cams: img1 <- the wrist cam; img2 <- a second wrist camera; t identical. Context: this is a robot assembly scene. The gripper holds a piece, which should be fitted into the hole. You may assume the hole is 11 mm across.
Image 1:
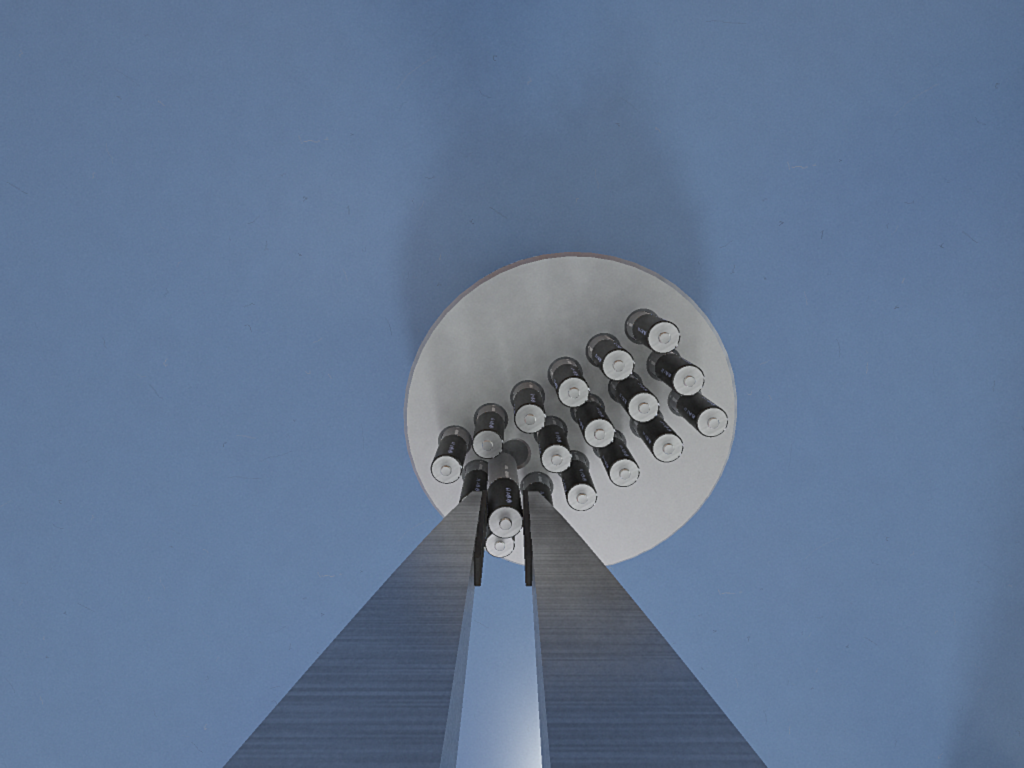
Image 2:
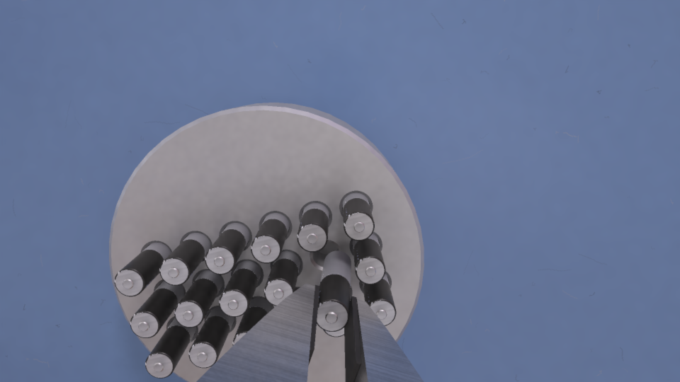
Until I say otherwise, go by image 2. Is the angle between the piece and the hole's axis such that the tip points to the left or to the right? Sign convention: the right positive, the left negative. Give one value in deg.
2

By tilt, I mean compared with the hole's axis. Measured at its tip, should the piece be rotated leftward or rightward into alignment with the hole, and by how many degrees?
Leftward, 2°

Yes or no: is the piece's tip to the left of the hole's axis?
no

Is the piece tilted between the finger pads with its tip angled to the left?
no

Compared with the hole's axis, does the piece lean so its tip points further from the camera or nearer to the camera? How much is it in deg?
0 degrees
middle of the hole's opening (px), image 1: [514, 453]
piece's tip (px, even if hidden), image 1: [502, 465]
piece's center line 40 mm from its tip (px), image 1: [505, 515]
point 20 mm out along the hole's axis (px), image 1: [514, 475]
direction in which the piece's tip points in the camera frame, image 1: [-0.04, -0.22, 0.98]
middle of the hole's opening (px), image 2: [326, 255]
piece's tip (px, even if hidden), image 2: [337, 263]
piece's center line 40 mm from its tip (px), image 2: [332, 310]
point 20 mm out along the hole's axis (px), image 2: [325, 274]
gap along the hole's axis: 8 mm
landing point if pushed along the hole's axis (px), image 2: [337, 255]
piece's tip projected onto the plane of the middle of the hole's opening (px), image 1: [502, 457]

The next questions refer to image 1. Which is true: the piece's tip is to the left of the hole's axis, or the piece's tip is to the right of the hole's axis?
left

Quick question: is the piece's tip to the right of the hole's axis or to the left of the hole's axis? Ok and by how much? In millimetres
left, 4 mm
